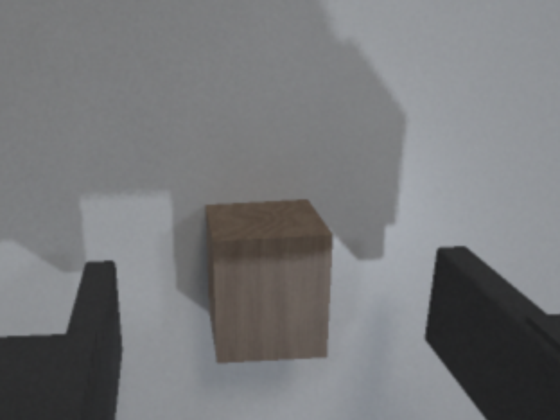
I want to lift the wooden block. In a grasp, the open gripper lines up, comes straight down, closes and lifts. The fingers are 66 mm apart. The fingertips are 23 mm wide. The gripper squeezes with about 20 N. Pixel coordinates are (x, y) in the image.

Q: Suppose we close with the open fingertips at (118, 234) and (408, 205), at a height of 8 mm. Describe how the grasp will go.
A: It's held firmly, and lifts cleanly.
